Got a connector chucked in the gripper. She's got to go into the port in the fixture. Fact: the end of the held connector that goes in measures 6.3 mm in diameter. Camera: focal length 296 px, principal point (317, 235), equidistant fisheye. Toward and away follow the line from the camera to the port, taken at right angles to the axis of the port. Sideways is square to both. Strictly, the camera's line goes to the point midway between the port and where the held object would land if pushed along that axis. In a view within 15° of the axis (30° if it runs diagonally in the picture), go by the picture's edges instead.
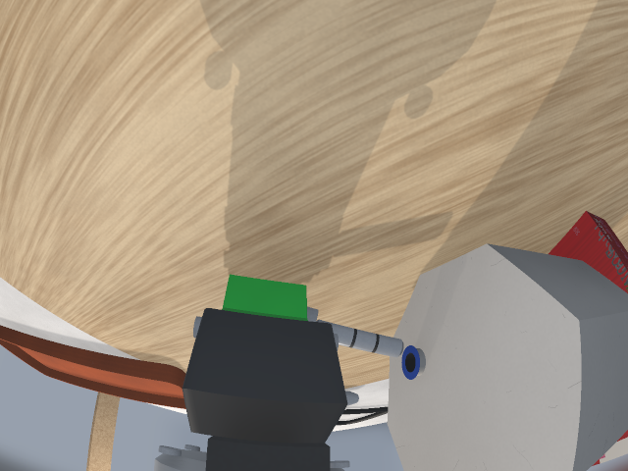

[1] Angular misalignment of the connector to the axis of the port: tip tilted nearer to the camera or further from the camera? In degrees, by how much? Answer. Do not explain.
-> 9° nearer

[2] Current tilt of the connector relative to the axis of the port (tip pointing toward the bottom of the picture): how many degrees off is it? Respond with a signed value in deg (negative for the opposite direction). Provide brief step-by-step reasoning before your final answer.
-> Tip at (401, 348)
20 mm back along its center line: (343, 335)
If it were straight, that would be at (344, 349)
The difference has a component of 13.8 px toward the top of the picture
At about 3.13 px/mm, that's 13.8 / 3.13 = 4.4 mm
Its rear end leans asin(4.4 / 20) = 13° that way, so its tip points toward the bottom of the picture
Final answer: 13
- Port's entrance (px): (410, 362)
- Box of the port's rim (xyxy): [405, 352, 415, 372]
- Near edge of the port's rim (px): (415, 362)
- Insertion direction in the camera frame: [0.97, 0.13, 0.21]
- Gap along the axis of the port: 3.1 mm
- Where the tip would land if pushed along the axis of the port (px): (409, 348)
